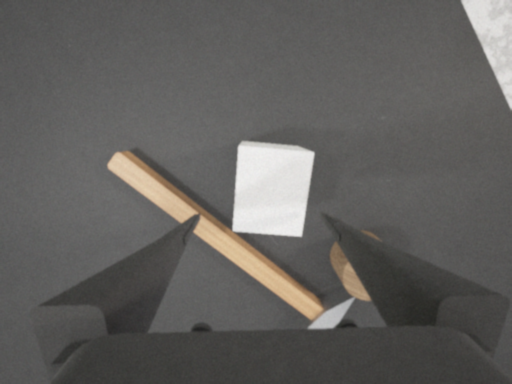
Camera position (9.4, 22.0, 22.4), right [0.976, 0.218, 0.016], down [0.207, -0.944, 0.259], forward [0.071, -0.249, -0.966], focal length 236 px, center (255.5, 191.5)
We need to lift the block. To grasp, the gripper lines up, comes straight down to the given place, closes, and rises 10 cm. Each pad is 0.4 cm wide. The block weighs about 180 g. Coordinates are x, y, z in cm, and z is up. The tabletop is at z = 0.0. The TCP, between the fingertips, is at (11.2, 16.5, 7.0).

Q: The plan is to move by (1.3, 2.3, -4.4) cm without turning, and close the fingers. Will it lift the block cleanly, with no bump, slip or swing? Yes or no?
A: Yes

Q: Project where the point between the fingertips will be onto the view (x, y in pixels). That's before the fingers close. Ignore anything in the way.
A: (279, 175)
